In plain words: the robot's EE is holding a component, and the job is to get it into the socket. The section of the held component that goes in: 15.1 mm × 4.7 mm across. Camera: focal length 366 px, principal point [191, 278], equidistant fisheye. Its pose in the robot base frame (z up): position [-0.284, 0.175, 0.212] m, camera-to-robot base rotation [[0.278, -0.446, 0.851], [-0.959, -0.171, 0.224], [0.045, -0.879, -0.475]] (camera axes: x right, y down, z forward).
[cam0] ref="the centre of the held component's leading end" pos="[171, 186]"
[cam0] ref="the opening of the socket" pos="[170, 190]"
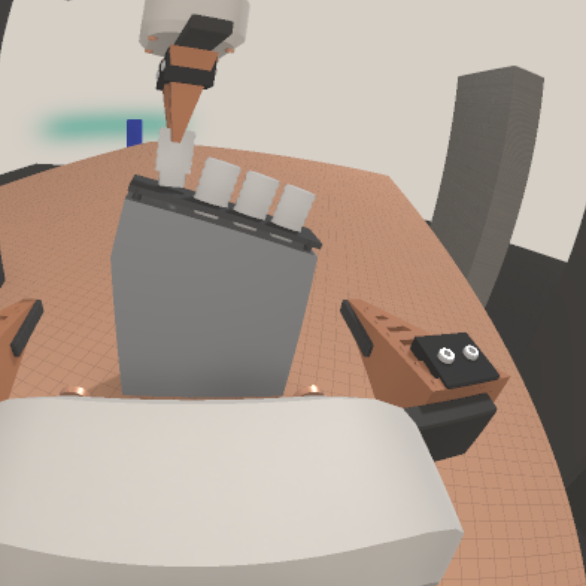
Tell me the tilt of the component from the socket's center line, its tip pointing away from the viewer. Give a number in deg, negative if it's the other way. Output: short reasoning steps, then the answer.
If it were straight, the component would be seen about 76° from end-on
It's seen about 81° from end-on
Its rear end leans 81 - 76 = 5° away from the viewer, so its tip points toward the viewer
Answer: -5
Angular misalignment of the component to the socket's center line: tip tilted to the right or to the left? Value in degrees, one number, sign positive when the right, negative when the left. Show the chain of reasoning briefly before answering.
Tip at [171, 186]
20 mm back along its center line: [175, 151]
If it were straight, that would be at [181, 152]
The difference has a component of 6.4 px to the left
At about 1.82 px/mm, that's 6.4 / 1.82 = 3.5 mm
Its rear end leans asin(3.5 / 20) = 10° that way, so its tip points to the right
Answer: 10
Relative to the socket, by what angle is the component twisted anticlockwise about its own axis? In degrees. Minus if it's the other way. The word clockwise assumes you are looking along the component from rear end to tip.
7
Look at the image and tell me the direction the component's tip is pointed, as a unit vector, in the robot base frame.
[-0.11, 0.06, -0.99]
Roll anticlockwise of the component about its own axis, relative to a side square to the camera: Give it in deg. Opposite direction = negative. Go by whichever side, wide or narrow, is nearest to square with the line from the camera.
7
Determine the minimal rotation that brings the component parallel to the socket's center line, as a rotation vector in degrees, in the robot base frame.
[11, -2, -1]
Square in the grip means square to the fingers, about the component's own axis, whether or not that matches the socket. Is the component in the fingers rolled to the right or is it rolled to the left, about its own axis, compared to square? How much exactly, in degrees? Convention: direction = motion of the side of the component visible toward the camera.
0°
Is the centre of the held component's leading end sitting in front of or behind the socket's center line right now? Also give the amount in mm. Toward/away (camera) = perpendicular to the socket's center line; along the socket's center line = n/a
Hard to tell from this view: probably between 1.0 mm in front and 14.0 mm behind. A closer look or another angle would help.
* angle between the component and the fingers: 0°
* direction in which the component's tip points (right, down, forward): [-0.13, 0.91, 0.39]
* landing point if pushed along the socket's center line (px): [170, 189]
